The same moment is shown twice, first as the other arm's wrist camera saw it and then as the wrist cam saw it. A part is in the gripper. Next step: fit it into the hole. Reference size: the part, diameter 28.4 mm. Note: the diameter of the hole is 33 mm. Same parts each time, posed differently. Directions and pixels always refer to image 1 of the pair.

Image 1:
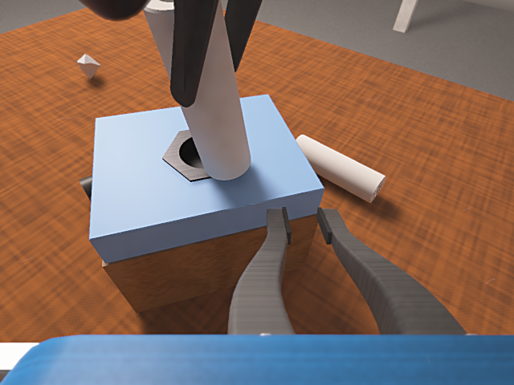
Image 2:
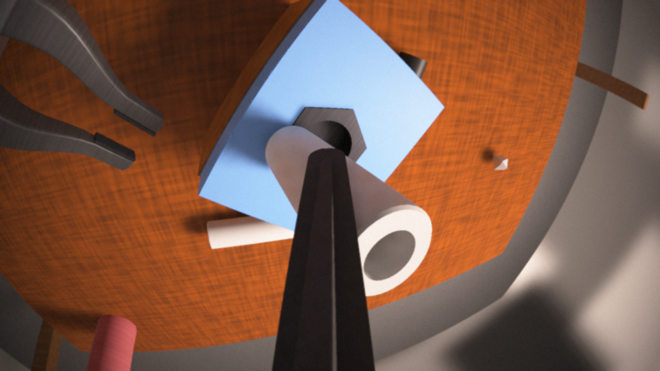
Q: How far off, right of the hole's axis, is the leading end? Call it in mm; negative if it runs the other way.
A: +12.5
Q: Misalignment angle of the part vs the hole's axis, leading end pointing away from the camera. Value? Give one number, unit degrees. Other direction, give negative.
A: +4
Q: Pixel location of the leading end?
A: [227, 161]

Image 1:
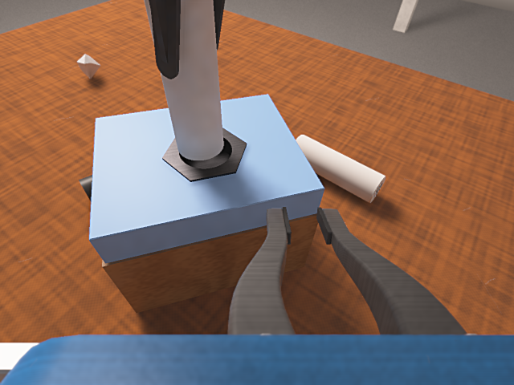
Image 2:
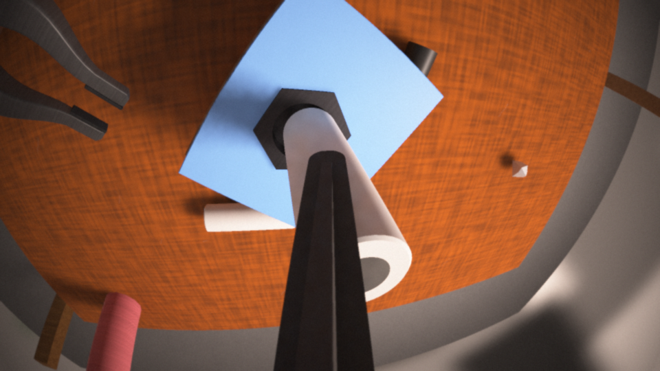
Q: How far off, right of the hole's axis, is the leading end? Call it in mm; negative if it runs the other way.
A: -2.6
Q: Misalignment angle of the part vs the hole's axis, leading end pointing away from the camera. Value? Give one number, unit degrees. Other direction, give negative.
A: +1
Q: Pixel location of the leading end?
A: [200, 144]

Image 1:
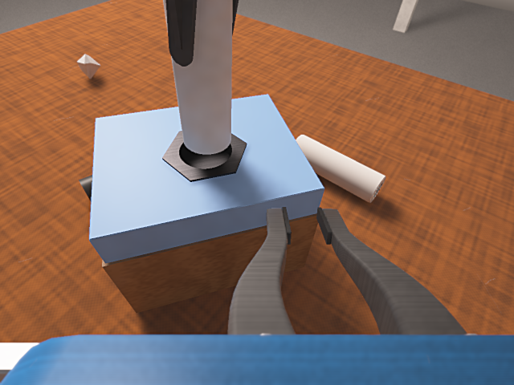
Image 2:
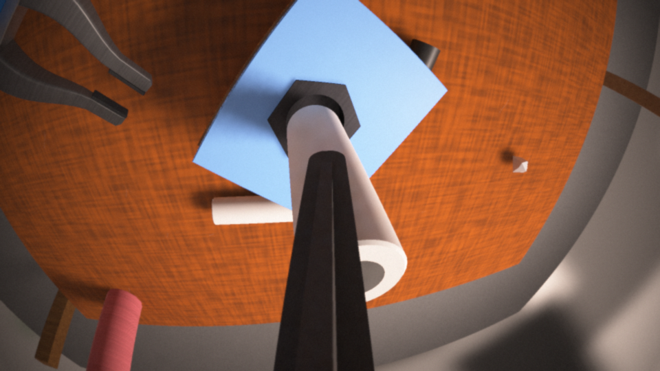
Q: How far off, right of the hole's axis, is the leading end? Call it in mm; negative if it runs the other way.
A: +1.9
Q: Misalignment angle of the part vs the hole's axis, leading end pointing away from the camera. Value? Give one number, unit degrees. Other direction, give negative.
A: +1
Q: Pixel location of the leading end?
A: [207, 138]

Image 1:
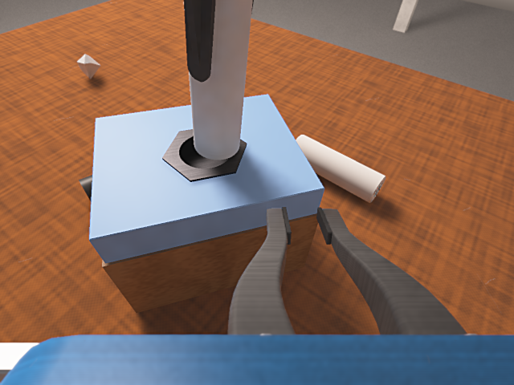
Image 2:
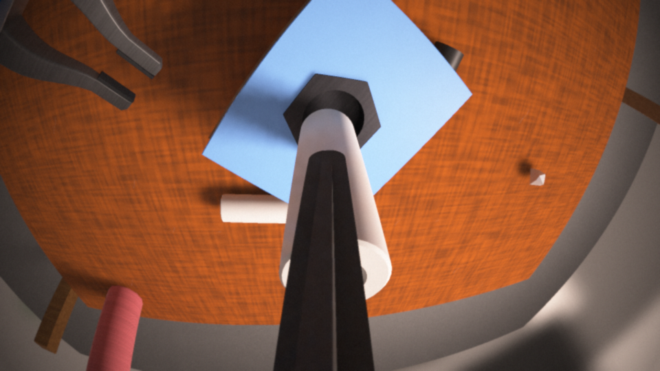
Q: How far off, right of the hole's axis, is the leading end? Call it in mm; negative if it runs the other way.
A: +7.4
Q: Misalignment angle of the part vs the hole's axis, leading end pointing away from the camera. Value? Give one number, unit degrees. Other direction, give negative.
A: +5
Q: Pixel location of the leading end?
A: [217, 143]

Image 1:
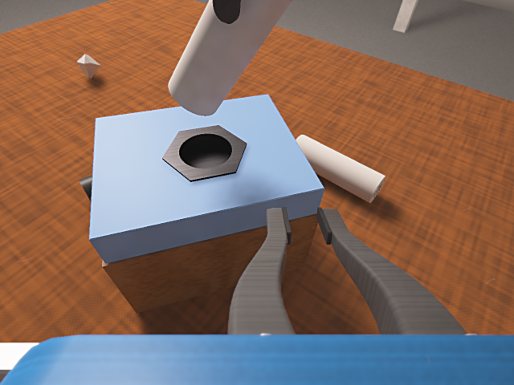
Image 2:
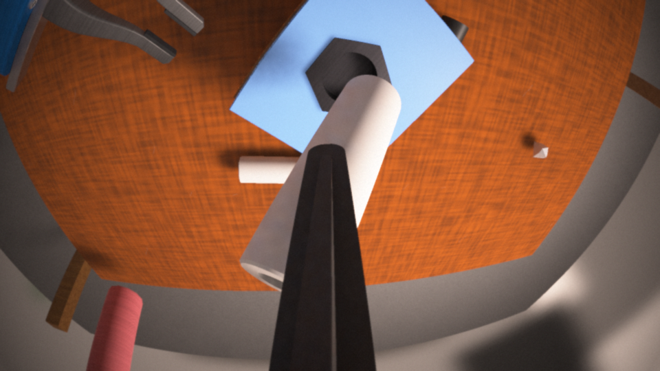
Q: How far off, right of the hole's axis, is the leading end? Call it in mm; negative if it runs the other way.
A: -2.7
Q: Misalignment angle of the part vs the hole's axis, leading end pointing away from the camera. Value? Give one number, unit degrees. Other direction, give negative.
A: +10
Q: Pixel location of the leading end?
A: [193, 95]
